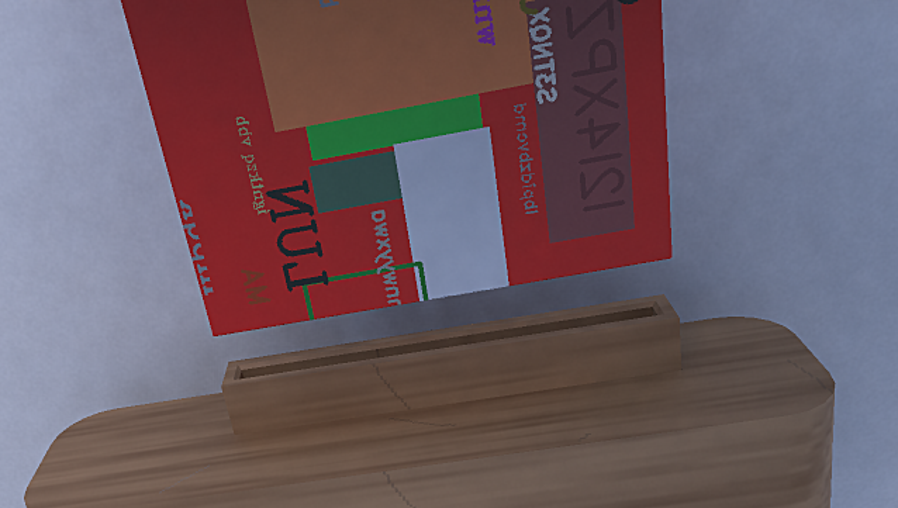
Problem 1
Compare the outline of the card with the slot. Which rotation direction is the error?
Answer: Counterclockwise
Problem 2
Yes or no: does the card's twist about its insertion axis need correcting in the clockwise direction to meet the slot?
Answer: Yes
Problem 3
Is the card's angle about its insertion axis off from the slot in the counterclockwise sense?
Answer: Yes.
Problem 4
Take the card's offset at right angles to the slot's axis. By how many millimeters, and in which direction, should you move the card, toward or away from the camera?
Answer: 12.9 mm away from the camera
